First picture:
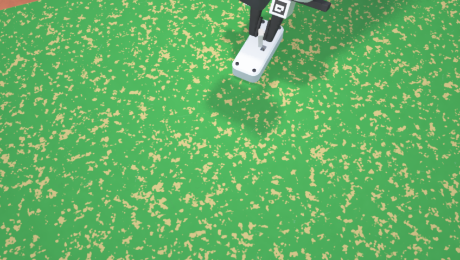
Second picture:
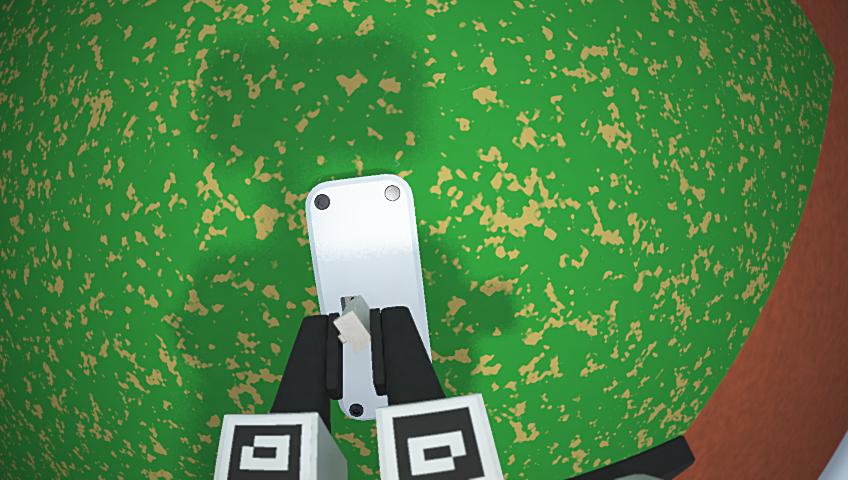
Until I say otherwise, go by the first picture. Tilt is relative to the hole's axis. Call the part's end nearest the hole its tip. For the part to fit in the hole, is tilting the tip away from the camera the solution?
No

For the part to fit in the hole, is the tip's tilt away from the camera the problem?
Yes

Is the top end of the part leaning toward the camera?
Yes

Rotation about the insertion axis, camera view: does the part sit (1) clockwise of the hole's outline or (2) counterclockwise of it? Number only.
2

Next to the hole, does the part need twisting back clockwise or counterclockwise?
clockwise

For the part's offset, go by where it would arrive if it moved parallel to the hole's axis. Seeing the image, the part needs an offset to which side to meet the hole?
The right

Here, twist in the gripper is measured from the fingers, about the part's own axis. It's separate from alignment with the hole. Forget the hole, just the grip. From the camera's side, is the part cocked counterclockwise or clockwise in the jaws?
counterclockwise

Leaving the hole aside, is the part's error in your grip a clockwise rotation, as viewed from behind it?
No

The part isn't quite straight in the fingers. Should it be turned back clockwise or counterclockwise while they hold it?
It should be turned back clockwise, 26 degrees.
